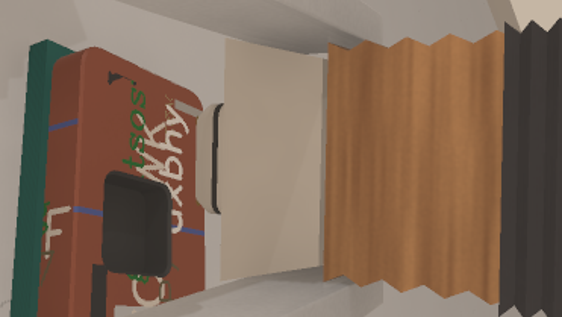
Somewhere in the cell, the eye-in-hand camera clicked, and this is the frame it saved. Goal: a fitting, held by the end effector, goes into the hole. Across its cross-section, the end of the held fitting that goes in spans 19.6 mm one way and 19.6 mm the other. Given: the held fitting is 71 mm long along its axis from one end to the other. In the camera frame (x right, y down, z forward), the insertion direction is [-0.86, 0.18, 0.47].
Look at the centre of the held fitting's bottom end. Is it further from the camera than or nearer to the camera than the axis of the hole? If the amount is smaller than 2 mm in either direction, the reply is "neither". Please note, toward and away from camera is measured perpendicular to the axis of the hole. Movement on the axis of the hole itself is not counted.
nearer
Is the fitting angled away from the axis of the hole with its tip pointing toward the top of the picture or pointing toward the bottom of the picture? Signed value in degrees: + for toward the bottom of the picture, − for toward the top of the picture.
-11
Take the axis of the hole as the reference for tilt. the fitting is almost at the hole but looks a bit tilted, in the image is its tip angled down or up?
its tip is angled up.
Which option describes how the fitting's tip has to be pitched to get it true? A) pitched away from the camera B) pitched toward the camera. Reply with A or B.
B
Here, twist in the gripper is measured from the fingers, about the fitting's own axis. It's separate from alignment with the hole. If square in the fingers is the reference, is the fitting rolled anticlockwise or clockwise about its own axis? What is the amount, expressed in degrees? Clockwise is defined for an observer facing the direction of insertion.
0°
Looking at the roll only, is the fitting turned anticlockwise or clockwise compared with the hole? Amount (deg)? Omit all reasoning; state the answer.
anticlockwise, 12°
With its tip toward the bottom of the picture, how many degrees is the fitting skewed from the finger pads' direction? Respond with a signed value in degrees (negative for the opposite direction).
-2
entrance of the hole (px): (139, 225)
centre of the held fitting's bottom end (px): (223, 158)
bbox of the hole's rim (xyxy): [103, 171, 170, 275]
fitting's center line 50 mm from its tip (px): (488, 166)
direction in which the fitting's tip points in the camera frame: [-0.86, -0.02, 0.52]
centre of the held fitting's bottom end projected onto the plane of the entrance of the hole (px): (111, 182)
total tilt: 12°
